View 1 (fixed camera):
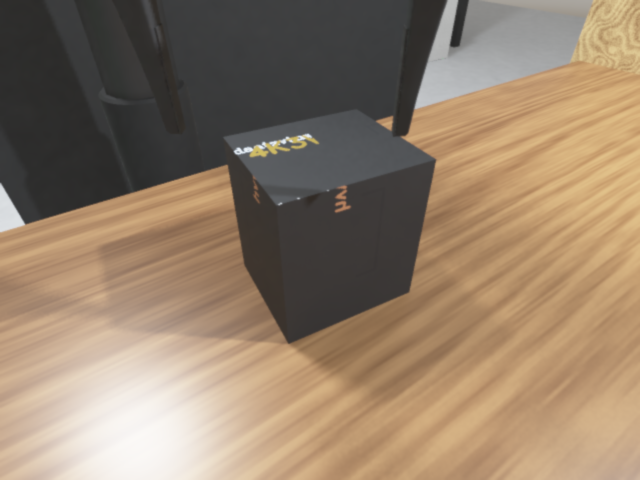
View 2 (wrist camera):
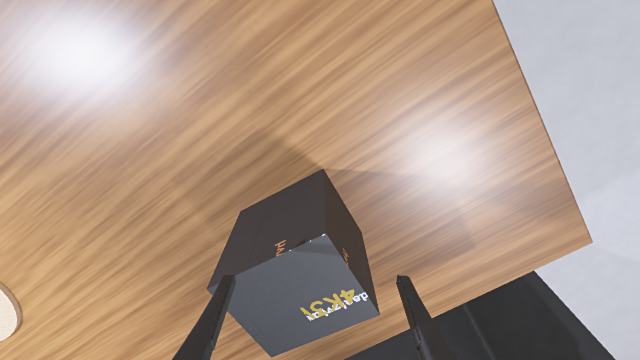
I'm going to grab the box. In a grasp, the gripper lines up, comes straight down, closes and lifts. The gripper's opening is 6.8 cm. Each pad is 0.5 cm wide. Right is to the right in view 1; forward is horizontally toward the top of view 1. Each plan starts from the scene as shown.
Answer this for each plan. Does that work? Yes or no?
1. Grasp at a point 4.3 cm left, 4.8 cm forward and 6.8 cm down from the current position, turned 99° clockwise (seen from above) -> No
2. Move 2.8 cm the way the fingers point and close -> No
